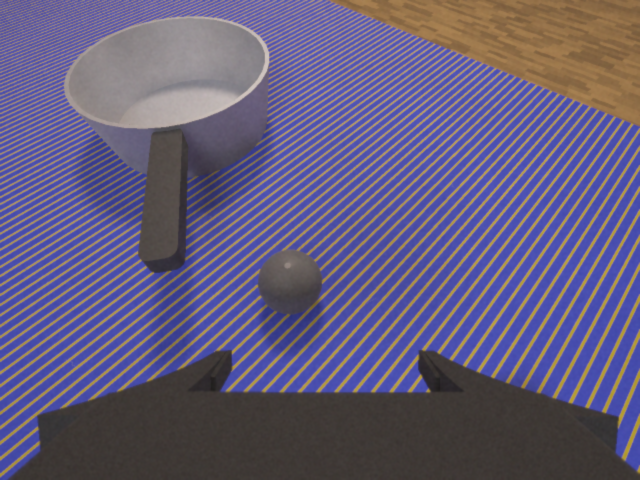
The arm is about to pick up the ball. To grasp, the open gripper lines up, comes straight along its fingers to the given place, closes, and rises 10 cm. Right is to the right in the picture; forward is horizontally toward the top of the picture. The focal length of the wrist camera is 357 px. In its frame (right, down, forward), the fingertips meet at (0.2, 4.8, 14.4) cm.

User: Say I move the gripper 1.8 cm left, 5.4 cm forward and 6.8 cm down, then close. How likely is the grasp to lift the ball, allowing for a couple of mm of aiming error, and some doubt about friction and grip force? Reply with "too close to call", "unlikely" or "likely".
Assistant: too close to call

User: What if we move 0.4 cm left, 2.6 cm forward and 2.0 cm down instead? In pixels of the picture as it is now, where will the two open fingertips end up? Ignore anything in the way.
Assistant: (239, 318) and (392, 318)

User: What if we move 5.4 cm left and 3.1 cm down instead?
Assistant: (133, 378) and (290, 378)

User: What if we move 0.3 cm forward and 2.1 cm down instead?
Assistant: (243, 365) and (407, 365)

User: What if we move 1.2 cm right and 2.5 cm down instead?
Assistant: (269, 374) and (432, 374)

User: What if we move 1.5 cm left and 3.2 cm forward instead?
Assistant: (208, 289) and (373, 289)

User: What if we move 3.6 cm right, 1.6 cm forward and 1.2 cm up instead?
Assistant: (320, 309) and (508, 309)

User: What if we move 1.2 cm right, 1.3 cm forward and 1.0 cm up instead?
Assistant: (261, 319) and (449, 319)

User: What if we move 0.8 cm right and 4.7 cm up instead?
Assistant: (225, 315) and (479, 314)
